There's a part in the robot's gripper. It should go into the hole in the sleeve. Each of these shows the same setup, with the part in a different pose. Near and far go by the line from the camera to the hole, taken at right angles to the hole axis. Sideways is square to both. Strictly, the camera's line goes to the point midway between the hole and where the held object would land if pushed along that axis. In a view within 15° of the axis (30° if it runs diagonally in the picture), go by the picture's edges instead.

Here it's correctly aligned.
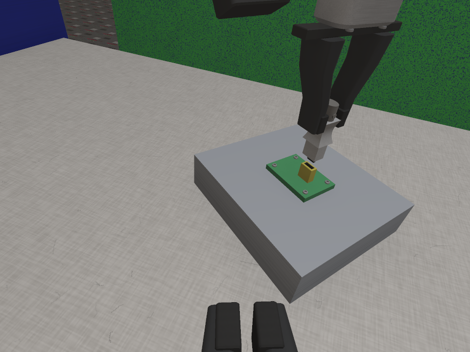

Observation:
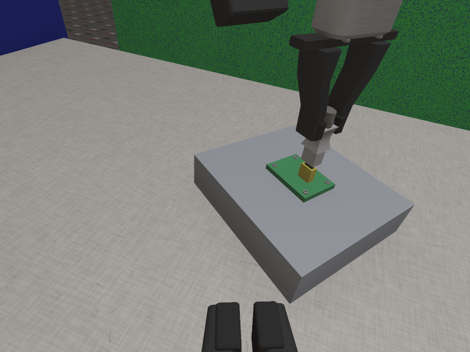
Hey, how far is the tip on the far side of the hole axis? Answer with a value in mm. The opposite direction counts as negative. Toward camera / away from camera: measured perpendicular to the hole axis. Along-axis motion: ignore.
0
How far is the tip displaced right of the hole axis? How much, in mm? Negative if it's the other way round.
0
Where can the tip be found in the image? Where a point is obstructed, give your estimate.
[309, 165]

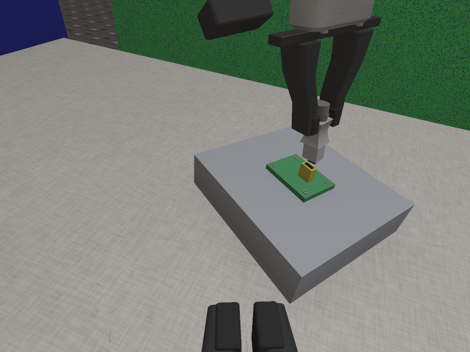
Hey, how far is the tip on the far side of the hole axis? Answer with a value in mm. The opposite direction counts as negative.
+1
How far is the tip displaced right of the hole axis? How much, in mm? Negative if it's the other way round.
+1
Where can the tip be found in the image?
[311, 162]
